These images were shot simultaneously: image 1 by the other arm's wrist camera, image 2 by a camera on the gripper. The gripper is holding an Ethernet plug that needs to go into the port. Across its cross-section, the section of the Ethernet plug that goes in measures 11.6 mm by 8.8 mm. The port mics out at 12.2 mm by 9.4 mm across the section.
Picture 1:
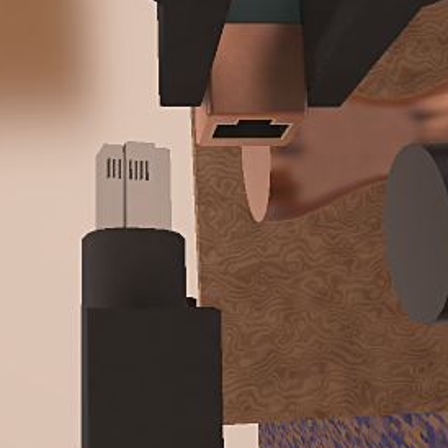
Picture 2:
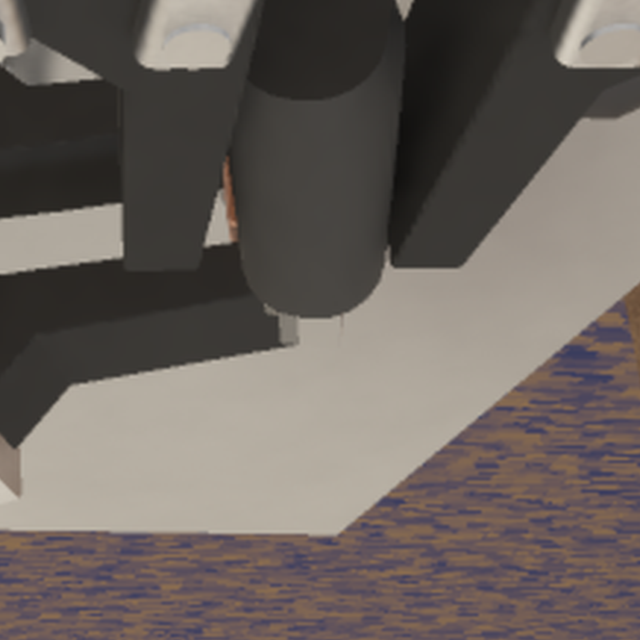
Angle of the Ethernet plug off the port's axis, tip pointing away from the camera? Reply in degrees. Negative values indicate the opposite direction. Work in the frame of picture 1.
0
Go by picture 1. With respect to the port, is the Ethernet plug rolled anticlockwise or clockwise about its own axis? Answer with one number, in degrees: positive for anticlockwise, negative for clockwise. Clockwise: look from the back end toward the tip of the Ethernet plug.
-12
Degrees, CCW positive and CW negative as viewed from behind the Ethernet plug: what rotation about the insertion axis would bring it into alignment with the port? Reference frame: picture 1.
12°
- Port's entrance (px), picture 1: (249, 131)
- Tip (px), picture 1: (132, 151)
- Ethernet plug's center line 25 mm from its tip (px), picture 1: (133, 295)
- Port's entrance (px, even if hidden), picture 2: (289, 155)
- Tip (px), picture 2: (316, 299)
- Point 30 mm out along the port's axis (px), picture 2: (281, 11)
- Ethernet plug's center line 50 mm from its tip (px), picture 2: (311, 61)
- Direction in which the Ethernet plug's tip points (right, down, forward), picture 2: [0.15, 0.26, 0.95]
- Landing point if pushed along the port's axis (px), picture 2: (316, 309)
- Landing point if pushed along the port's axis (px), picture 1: (132, 134)
